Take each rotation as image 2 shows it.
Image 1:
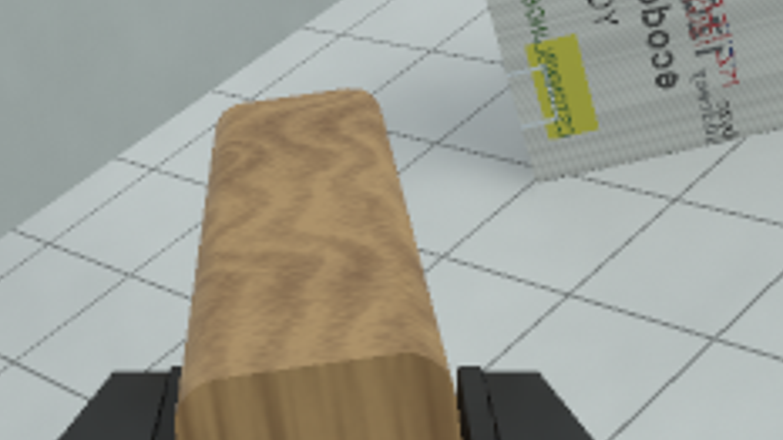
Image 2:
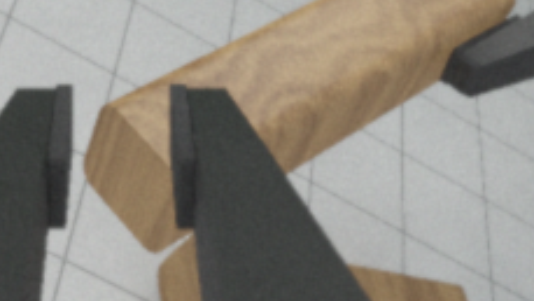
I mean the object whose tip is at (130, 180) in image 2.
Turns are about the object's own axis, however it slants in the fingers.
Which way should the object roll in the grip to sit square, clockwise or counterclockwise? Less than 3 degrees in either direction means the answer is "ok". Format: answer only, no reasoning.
counterclockwise
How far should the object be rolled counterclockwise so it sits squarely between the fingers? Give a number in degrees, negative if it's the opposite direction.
8
